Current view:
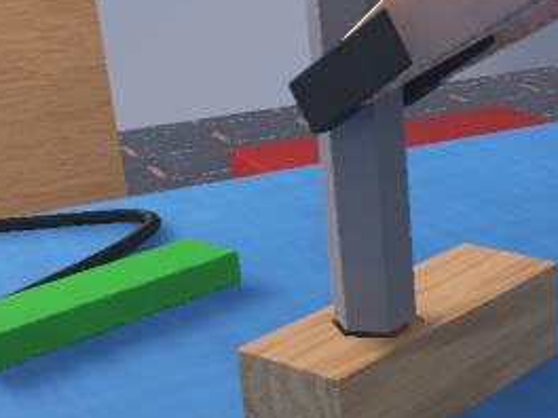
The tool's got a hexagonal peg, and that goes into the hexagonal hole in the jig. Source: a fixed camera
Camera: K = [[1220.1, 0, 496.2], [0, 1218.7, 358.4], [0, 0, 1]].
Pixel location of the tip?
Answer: [375, 317]
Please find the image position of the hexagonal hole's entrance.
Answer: [377, 320]
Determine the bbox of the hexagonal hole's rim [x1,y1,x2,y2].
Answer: [333, 305, 421, 336]
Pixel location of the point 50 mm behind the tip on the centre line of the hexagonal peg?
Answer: [361, 143]
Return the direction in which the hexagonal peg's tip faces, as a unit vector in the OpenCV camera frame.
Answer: [0.03, 0.91, 0.42]
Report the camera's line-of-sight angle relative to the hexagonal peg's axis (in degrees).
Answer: 68°
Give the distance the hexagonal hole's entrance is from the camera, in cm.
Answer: 34.6 cm
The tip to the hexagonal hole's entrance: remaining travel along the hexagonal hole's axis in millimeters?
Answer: 1.3 mm
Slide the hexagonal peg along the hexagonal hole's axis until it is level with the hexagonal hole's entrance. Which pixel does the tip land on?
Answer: [375, 321]
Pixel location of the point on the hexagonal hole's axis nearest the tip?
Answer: [377, 316]
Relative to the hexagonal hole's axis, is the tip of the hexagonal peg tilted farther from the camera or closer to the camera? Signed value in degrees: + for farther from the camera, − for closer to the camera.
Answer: 0
